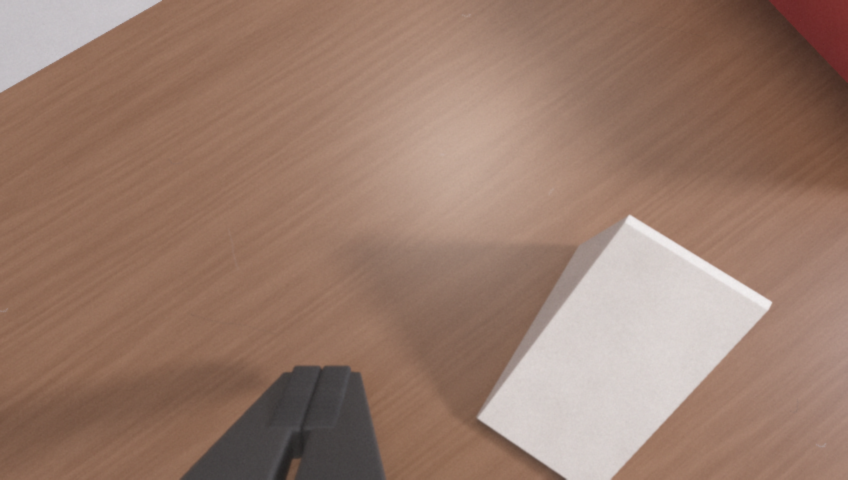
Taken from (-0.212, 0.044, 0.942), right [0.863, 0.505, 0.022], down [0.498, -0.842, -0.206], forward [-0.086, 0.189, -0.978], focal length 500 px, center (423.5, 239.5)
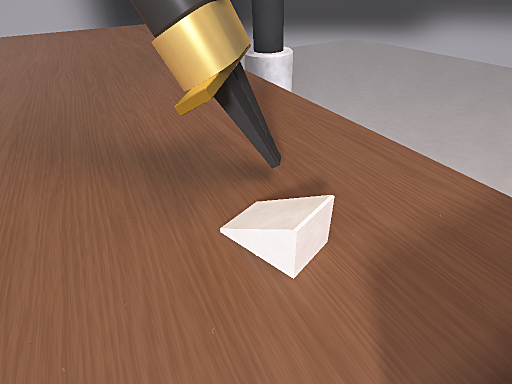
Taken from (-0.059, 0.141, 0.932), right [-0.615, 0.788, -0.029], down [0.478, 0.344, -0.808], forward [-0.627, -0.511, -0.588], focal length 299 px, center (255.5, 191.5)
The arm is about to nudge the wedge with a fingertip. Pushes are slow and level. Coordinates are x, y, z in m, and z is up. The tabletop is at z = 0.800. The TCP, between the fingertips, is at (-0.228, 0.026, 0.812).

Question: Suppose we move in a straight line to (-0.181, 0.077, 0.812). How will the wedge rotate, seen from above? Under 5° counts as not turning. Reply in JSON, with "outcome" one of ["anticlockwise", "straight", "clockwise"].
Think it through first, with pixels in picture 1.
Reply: The push goes from (323, 378) to (579, 296).
In picture 1, it goes mostly right.
The center of mass is at (614, 338).
The push's line passes above the center of mass.
Pushing right, above the center of mass, turns it clockwise.
Answer: {"outcome": "clockwise"}

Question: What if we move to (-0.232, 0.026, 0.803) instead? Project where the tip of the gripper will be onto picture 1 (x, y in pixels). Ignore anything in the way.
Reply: (315, 367)

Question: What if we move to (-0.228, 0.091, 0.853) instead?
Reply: (467, 94)

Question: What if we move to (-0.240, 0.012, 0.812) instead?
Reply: (250, 401)

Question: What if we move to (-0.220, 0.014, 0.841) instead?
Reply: (296, 467)
